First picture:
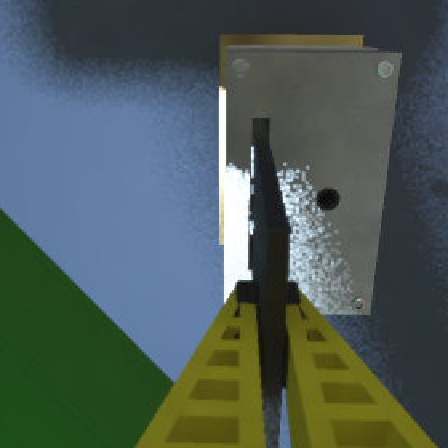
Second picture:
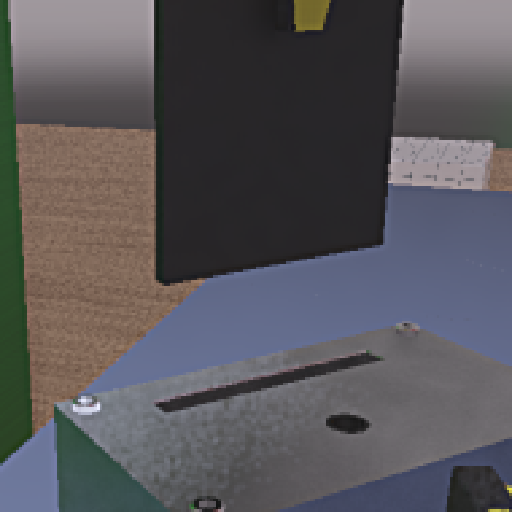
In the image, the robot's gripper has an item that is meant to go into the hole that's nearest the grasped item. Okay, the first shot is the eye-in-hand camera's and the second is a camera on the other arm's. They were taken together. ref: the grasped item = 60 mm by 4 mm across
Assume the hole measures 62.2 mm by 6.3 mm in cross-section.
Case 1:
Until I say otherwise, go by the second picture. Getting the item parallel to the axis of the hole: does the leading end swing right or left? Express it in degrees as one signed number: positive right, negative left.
0

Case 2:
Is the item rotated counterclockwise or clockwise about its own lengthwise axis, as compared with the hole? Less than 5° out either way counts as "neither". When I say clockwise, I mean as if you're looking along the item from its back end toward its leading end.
neither

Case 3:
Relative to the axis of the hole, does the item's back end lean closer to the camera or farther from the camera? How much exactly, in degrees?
0°
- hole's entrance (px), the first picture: (258, 198)
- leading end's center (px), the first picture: (259, 226)
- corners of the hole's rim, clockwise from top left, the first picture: (252, 118), (269, 118), (263, 270), (248, 269)
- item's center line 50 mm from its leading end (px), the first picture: (265, 297)
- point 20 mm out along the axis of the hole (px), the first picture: (260, 215)
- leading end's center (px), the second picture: (274, 262)
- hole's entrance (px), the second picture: (273, 379)
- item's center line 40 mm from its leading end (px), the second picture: (282, 80)
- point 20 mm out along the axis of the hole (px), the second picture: (277, 299)
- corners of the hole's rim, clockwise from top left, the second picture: (152, 401), (366, 350), (383, 358), (166, 412)
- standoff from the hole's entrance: 29 mm
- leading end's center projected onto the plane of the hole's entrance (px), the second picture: (269, 379)
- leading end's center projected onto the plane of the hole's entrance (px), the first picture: (256, 199)
